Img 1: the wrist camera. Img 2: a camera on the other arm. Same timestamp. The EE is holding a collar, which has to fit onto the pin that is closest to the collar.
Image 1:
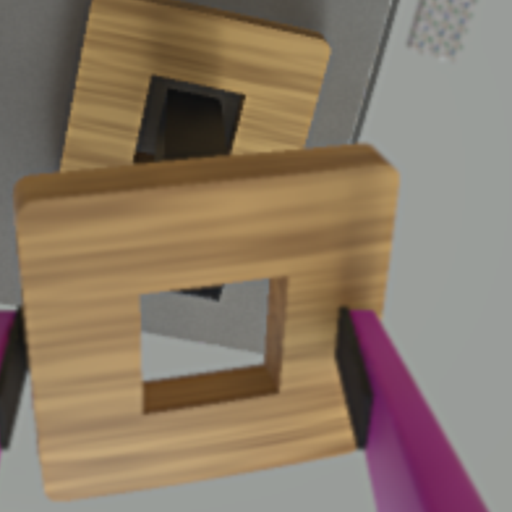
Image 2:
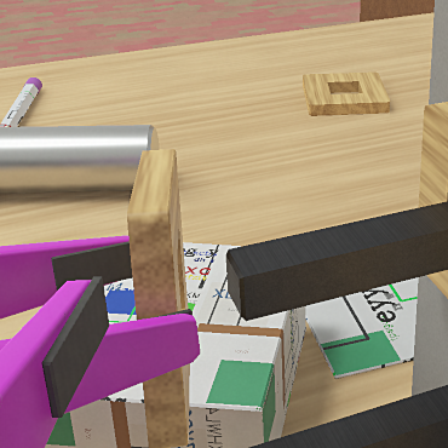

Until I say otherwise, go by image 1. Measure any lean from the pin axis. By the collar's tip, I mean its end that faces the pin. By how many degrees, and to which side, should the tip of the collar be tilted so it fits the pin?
13° to the right

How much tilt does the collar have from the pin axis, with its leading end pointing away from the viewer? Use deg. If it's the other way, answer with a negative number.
-3

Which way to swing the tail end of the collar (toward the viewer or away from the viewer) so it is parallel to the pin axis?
toward

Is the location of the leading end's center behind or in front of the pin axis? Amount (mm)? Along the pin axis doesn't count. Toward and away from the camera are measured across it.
behind, 2.4 mm

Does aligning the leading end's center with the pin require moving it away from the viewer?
no

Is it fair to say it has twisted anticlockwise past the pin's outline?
Yes

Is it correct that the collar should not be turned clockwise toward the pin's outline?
No
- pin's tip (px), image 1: (190, 265)
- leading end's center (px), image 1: (200, 317)
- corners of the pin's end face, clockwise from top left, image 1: (164, 229), (230, 242), (215, 299), (151, 287)
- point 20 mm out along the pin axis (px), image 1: (191, 342)
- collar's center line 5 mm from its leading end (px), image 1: (209, 338)
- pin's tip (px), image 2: (233, 285)
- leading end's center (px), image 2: (181, 284)
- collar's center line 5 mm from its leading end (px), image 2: (156, 286)
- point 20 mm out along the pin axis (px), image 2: (135, 308)
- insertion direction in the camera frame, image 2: [0.90, -0.17, 0.40]
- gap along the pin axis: 10.2 mm
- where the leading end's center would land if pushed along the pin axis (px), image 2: (230, 273)
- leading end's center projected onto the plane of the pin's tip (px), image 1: (199, 279)

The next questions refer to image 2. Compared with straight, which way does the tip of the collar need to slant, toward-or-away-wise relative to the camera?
Away from the camera

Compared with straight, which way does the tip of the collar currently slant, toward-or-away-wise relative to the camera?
Toward the camera
